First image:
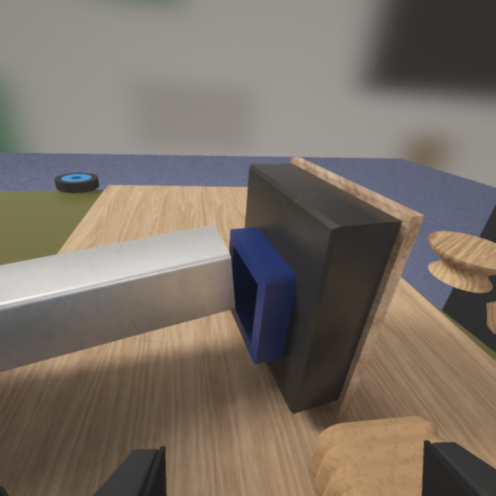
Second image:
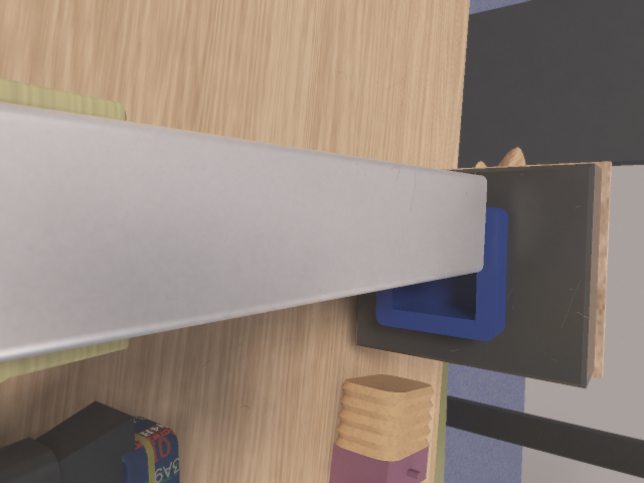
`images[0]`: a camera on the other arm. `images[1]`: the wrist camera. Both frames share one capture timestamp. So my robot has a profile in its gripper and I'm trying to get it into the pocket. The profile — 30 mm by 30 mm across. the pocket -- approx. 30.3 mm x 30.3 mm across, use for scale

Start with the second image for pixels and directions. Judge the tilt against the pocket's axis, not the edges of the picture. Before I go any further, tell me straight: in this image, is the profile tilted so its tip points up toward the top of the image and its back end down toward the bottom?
No

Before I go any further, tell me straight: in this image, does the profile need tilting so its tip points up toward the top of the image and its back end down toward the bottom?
Yes

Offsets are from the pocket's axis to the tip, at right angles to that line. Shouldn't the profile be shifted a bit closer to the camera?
No

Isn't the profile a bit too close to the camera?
Yes

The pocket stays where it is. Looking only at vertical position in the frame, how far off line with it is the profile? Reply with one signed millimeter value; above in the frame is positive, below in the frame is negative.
+15 mm

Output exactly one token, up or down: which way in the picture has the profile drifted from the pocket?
up

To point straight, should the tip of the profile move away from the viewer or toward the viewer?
away
